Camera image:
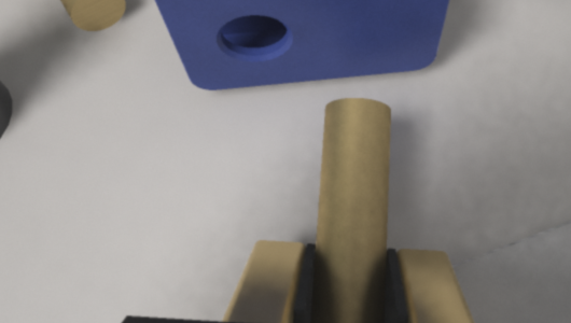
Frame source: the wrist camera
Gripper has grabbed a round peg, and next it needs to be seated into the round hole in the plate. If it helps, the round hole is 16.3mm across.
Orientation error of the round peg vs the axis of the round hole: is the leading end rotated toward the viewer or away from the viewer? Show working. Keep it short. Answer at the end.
If it were straight, the round peg would be seen about 61° from end-on
It's seen about 70° from end-on
Its tail end leans 70 - 61 = 9° away from the viewer, so its leading end points toward the viewer
So: Toward
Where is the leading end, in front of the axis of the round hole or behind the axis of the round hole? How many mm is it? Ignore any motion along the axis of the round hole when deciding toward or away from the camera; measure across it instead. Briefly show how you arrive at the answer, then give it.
Leading end at [358, 109], round hole at [255, 39]
Gap along the axis ≈ 19.6 mm
Pushed straight in, it lands at [348, 42]
Its miss has a component of 11.5 px away from the viewer
Scale that way ≈ 2.45 px/mm
Offset = 11.5 / 2.45 = 4.7 mm
So: 4.7 mm behind
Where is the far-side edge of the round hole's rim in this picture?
[259, 59]
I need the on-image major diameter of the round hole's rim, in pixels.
68
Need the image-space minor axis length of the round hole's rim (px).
41
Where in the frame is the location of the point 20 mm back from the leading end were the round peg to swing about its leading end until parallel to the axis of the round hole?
[369, 187]
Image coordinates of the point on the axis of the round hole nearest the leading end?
[258, 109]
